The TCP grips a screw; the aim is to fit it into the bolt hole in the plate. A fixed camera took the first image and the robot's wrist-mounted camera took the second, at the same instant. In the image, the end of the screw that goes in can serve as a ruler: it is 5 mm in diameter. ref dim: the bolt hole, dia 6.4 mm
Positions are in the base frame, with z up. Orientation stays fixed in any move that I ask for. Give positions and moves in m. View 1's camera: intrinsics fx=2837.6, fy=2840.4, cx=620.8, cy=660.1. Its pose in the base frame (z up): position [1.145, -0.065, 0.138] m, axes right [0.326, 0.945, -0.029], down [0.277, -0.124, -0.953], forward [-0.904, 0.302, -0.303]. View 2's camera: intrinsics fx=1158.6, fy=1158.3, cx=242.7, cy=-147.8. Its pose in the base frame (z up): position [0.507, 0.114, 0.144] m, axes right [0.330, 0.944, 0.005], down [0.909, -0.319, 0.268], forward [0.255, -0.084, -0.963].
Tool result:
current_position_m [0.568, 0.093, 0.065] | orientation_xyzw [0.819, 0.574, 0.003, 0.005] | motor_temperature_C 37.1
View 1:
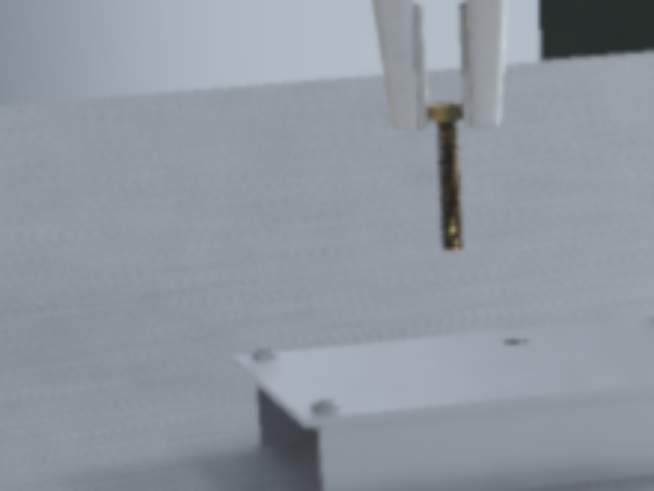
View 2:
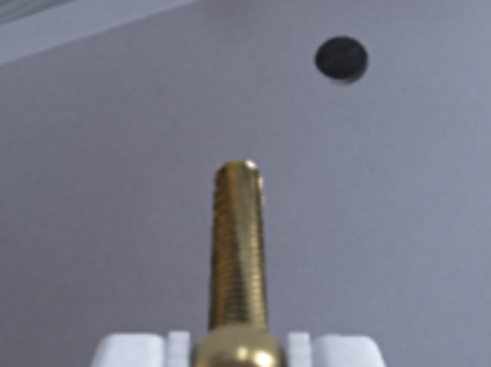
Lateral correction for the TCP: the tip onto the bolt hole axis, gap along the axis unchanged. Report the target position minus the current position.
[0.001, 0.013, 0.000]
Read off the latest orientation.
[0.819, 0.574, 0.003, 0.005]
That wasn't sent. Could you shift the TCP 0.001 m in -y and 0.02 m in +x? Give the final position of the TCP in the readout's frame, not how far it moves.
[0.588, 0.092, 0.065]
